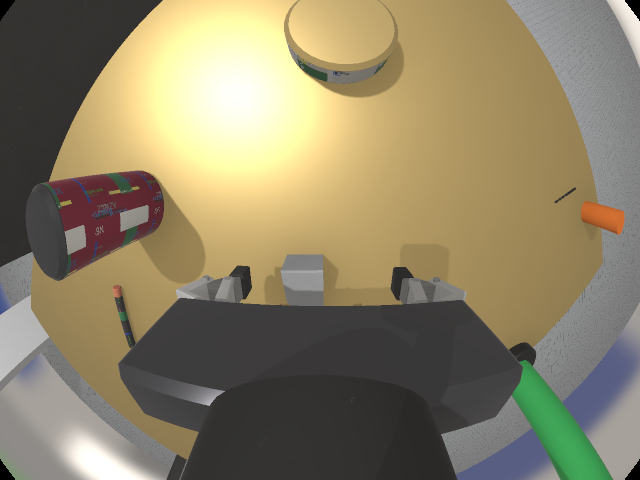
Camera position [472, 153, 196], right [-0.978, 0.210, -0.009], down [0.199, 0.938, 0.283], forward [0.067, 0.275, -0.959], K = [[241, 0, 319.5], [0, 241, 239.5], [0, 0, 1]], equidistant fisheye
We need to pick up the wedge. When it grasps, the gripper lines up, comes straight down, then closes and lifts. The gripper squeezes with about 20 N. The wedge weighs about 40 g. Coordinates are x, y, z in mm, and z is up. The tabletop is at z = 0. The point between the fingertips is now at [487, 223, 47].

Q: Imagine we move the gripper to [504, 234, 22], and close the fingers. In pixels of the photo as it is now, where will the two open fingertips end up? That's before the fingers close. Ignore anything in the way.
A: [245, 280] and [365, 281]

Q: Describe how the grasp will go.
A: It's held firmly, and lifts cleanly.

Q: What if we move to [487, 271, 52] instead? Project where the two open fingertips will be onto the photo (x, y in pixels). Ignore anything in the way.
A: [269, 335] and [397, 334]

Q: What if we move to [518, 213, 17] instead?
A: [224, 257] and [343, 259]
